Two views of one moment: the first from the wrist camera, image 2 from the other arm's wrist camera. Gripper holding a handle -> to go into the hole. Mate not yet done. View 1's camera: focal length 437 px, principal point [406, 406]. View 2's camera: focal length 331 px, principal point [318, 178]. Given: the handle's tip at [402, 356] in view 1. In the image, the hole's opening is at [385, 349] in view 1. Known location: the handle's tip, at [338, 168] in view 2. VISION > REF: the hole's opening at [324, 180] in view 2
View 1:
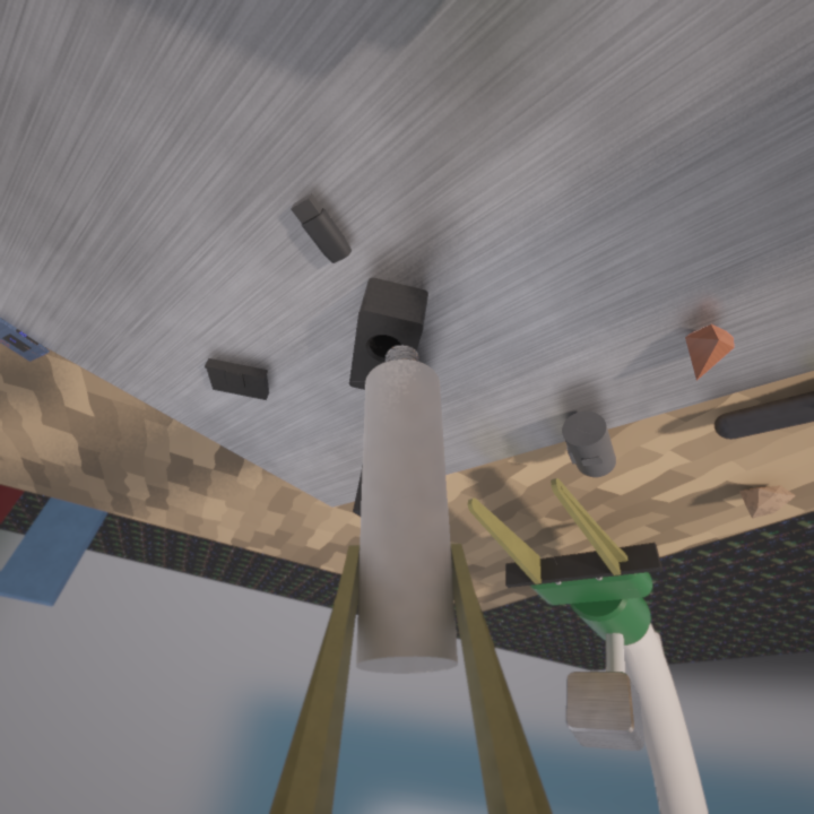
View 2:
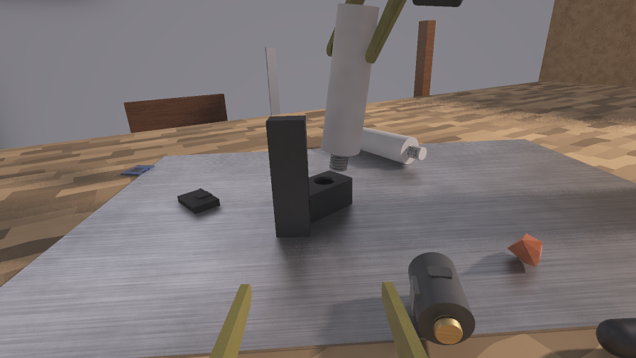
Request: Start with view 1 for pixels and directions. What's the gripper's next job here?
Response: Swing the handle's back end 8° to the left and 2° further from the camera, pivoting on its tip. Move the handle 9.0 mm to the left and 8.5 mm further from the camera. Then push it straight in.

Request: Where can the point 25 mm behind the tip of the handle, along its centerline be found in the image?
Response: [402, 397]

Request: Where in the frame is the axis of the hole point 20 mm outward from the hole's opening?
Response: [378, 378]

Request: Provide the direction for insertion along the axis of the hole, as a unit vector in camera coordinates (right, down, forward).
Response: [0.12, -0.78, 0.61]

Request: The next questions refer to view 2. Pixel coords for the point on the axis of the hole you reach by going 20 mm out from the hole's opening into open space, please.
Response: [323, 159]

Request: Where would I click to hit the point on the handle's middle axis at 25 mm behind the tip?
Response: [341, 141]

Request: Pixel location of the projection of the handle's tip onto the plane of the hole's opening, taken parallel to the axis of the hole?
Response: [338, 180]

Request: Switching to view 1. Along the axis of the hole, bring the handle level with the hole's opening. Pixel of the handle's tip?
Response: [405, 340]
